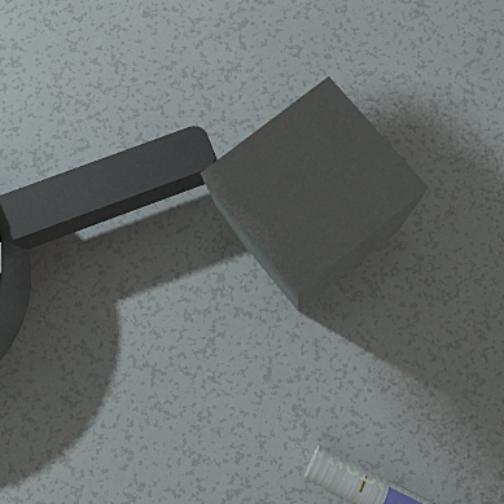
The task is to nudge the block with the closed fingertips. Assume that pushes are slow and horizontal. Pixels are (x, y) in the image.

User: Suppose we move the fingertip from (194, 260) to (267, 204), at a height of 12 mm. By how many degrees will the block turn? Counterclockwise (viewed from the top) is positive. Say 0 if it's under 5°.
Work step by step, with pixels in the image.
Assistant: In the image, it goes mostly right.
The center of mass is at (312, 206). Projected to the push's height, it's at (311, 217).
The push's line passes above the center of mass.
Pushing right, above the center of mass, turns it clockwise.
Answer: -25
